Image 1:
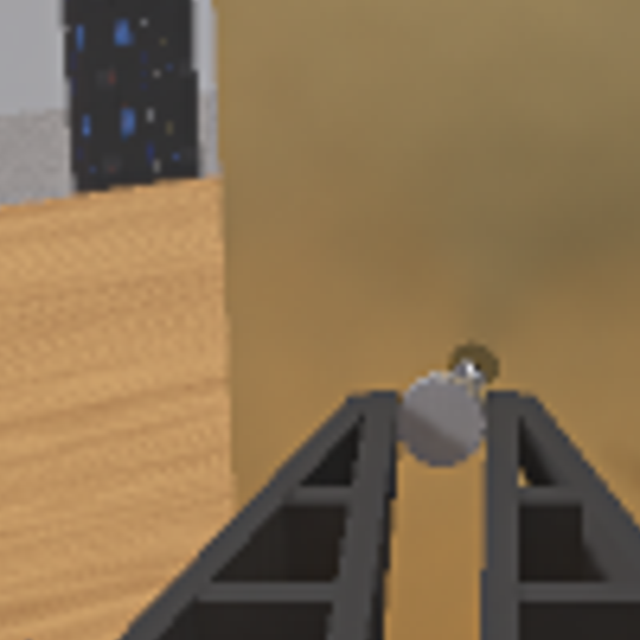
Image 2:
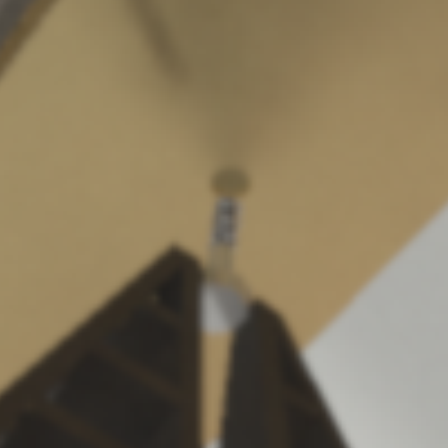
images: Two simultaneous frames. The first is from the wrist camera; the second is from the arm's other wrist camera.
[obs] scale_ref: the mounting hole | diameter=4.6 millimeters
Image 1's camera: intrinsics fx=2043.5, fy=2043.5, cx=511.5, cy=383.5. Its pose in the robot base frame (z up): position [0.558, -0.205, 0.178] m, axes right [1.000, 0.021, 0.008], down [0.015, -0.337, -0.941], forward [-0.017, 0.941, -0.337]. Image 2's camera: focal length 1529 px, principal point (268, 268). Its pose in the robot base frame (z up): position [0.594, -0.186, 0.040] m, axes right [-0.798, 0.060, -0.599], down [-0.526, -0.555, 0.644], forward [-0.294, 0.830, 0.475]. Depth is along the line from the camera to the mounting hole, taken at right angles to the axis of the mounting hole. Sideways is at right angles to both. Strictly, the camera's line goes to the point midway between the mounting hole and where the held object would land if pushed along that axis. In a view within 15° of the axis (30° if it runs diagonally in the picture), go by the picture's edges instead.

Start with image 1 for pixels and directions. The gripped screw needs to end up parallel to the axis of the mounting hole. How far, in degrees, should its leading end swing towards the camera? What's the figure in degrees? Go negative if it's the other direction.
7

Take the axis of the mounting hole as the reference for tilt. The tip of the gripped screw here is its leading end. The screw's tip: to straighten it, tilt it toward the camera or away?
Toward, by 7°.

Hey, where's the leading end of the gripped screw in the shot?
(467, 379)

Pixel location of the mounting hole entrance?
(473, 368)

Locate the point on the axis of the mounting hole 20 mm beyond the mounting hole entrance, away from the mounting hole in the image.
(437, 451)

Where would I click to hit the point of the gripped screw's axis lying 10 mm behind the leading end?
(451, 404)

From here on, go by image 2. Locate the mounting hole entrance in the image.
(230, 184)

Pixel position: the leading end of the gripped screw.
(228, 205)

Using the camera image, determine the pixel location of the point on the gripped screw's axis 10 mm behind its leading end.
(220, 265)

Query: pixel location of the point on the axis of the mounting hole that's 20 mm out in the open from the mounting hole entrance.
(230, 292)

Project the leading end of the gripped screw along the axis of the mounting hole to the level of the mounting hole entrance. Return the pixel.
(228, 186)

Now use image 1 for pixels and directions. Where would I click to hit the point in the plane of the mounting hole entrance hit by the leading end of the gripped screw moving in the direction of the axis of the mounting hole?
(473, 364)

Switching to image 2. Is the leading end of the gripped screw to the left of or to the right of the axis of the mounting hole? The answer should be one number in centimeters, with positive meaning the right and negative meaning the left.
-0.02
